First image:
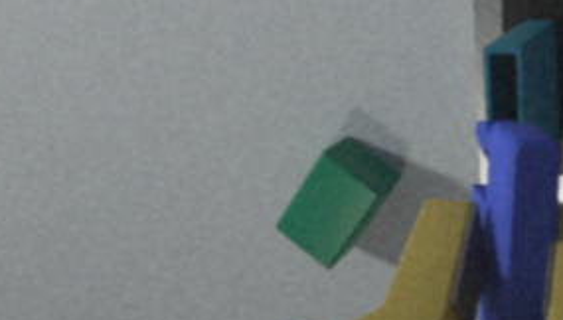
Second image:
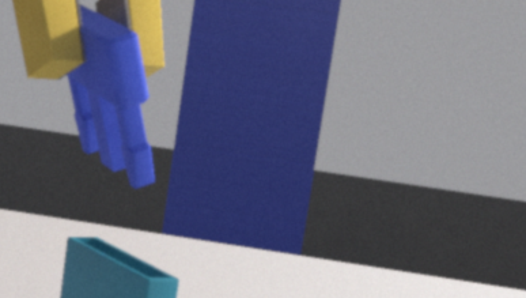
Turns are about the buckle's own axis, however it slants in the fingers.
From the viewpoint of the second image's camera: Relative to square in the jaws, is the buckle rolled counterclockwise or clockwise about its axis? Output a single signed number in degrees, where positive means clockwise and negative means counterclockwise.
5.9

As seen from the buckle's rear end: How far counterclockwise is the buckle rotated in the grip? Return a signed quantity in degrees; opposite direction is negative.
-5.9

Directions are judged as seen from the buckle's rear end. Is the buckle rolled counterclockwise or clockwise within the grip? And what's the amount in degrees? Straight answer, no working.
clockwise, 5.9°

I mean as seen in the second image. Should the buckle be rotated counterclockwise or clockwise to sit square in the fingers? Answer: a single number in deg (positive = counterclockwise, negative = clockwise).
5.9
